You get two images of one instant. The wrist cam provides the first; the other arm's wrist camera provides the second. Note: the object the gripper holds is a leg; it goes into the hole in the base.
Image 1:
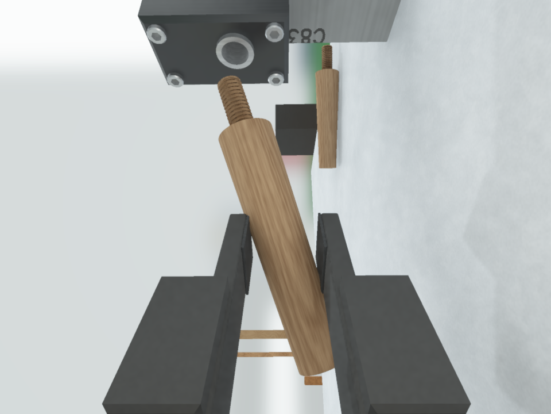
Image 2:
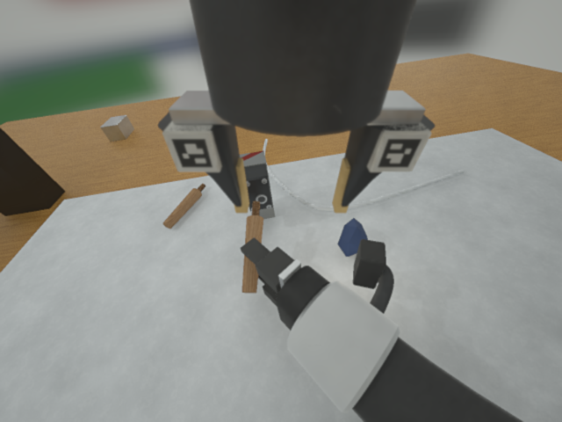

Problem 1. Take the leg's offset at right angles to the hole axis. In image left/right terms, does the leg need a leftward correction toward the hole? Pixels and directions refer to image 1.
No
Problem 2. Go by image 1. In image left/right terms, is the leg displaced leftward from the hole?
Yes
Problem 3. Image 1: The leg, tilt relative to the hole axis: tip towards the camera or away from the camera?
Towards
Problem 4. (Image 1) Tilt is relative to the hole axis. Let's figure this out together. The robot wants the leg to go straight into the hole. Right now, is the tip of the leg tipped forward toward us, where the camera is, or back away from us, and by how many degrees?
Forward toward us, 7 degrees.
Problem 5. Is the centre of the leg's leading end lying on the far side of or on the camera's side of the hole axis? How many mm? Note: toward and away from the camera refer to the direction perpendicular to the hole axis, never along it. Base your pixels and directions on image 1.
7.6 mm to the far side
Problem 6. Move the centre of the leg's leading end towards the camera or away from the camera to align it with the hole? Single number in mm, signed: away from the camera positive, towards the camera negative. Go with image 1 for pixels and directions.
-7.6
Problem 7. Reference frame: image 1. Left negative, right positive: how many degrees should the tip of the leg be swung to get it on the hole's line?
20°
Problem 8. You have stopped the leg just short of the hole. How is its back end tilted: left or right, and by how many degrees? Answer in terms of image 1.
Right, 20°
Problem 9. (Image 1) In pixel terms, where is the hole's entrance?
(235, 53)
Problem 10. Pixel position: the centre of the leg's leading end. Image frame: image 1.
(228, 83)
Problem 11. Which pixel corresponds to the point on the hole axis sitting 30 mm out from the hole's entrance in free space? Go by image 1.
(230, 113)
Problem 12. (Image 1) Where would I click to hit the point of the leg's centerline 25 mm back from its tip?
(246, 137)
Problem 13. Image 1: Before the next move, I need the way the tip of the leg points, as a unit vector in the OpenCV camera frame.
[-0.31, -0.92, 0.22]
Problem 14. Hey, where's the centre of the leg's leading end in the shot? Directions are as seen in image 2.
(256, 202)
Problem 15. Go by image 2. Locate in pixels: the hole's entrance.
(261, 199)
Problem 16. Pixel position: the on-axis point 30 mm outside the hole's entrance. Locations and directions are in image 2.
(263, 215)
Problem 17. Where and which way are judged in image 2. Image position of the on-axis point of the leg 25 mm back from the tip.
(255, 220)
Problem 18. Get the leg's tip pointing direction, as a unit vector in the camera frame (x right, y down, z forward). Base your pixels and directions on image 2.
[0.02, -0.89, 0.46]
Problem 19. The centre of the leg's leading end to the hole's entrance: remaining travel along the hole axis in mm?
8.2 mm
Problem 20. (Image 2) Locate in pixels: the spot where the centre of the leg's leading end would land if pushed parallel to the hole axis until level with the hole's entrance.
(256, 198)
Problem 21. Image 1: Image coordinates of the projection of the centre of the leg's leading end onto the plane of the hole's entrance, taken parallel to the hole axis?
(230, 68)
